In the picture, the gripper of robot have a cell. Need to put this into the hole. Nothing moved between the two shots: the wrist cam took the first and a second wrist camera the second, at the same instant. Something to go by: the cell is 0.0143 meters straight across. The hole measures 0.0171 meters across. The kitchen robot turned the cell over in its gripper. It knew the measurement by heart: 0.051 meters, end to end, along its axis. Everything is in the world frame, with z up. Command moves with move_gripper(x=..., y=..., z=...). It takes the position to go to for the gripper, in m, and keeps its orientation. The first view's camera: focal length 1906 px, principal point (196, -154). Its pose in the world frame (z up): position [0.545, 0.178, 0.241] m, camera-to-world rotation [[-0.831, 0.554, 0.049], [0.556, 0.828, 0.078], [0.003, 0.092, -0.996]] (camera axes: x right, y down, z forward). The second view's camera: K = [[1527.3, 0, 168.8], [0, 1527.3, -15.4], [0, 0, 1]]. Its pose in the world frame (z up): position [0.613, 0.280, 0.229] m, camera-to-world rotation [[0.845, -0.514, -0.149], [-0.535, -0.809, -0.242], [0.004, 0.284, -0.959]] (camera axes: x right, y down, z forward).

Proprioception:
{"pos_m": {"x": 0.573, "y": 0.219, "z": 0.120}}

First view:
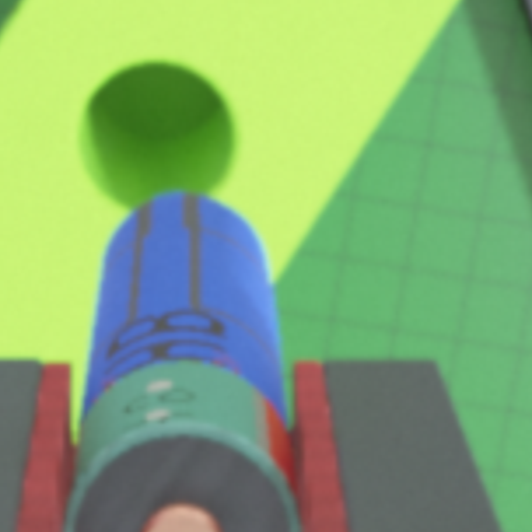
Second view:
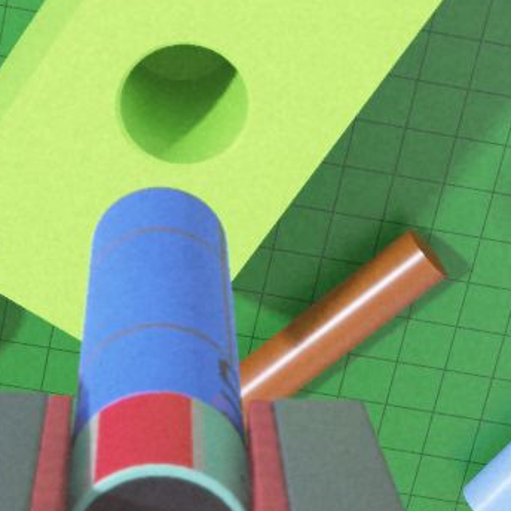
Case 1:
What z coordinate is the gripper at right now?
0.120 m

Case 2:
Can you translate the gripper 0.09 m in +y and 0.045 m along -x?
move_gripper(x=0.528, y=0.309, z=0.120)
